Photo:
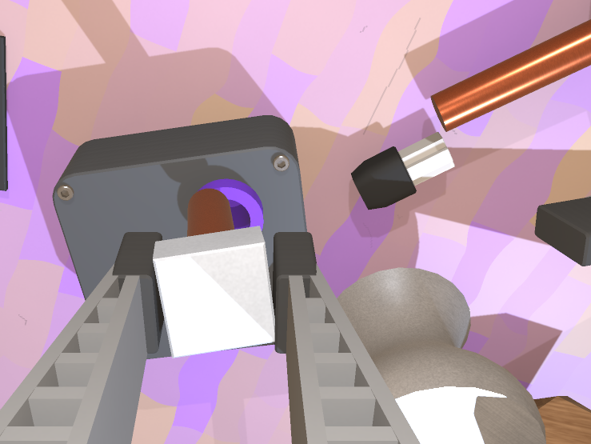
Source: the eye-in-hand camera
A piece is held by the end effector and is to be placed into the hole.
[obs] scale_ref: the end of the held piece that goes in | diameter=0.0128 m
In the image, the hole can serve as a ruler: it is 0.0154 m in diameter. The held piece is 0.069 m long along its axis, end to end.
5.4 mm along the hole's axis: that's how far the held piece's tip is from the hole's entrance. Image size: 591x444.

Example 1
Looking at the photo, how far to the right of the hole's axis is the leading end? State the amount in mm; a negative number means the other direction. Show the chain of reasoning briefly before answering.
Leading end at [209, 208], hole at [226, 221]
Gap along the axis ≈ 5.4 mm
Pushed straight in, it lands at [209, 201]
Its miss has a component of 17.9 px left
Scale that way ≈ 3.22 px/mm
Offset = 17.9 / 3.22 = 5.6 mm
=> -5.6
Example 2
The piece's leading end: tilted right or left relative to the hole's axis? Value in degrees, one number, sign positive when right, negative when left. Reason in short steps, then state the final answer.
Leading end at [209, 208]
50 mm back along its center line: [214, 269]
If it were straight, that would be at [198, 302]
The difference has a component of 13.4 px right
At about 4.26 px/mm, that's 13.4 / 4.26 = 3.1 mm
Its tail end leans asin(3.1 / 50) = 4° that way, so its leading end points left
=> -4
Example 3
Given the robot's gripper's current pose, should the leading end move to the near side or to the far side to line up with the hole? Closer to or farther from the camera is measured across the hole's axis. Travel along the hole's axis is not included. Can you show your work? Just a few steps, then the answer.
Leading end at [209, 208], hole at [226, 221]
Gap along the axis ≈ 5.4 mm
Pushed straight in, it lands at [209, 201]
Its miss has a component of 18.6 px to the near side
Scale that way ≈ 2.88 px/mm
Offset = 18.6 / 2.88 = 6.5 mm
=> far side
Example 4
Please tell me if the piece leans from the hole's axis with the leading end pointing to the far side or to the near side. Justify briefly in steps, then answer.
If it were straight, the piece would be seen about 27° from end-on
It's seen about 16° from end-on
Its tail end leans 27 - 16 = 11° to the near side, so its leading end points to the far side
=> far side
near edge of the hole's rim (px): [228, 199]
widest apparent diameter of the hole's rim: 49 px
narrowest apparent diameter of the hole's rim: 43 px
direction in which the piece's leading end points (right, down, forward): [-0.08, -0.36, 0.93]
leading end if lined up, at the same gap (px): [225, 229]
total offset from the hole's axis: 8.5 mm
